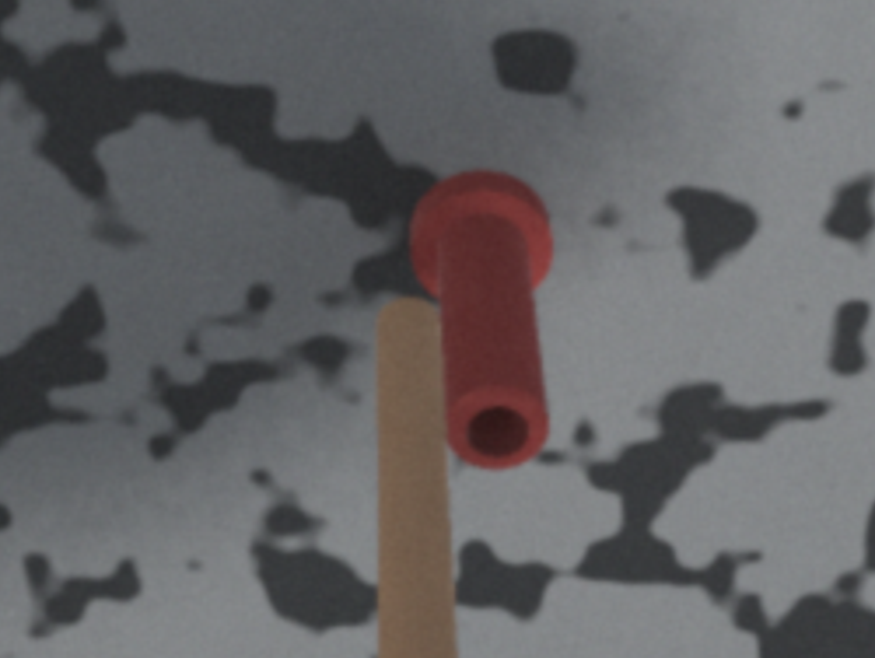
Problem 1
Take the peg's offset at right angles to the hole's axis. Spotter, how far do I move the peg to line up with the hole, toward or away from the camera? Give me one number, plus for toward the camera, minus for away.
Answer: -14.1 mm
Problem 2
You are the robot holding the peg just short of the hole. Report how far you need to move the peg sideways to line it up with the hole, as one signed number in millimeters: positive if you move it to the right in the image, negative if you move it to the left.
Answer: +5.5 mm
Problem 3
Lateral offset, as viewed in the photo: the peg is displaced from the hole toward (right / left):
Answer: Left
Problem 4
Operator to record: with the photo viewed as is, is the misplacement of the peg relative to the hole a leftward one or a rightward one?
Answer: Leftward
